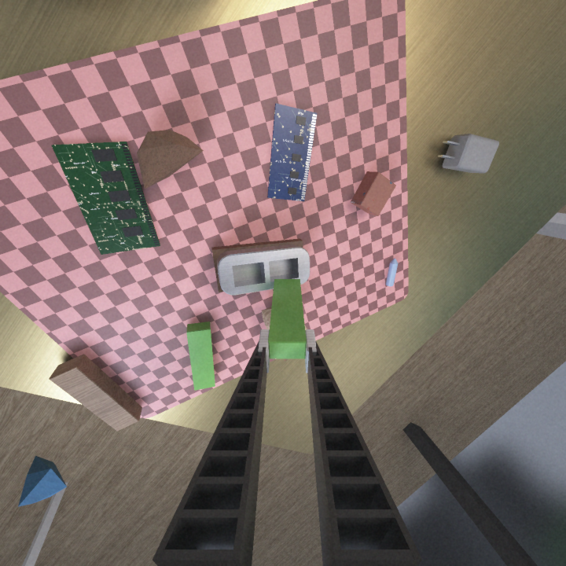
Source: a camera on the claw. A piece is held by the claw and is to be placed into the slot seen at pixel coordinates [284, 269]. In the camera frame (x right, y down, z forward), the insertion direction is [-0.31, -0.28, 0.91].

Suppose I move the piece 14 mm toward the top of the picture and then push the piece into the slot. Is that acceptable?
Not yet. Swing the piece's back end 17.3° to the right and 12.6° toward the top of the picture, pivoting on its tip. Then make that move, and guide it straight in.
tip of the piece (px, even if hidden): (287, 285)
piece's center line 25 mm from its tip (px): (287, 300)
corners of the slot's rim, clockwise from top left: (268, 261), (297, 257), (298, 277), (270, 282)
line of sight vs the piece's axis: 29.2°
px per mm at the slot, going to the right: 1.0
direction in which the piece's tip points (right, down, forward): [0.00, -0.49, 0.87]
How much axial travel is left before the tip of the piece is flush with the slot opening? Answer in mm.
Hard to tell from this far: probably 0 to 17 mm. A closer look would help.
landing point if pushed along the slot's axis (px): (285, 283)
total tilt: 21.7°
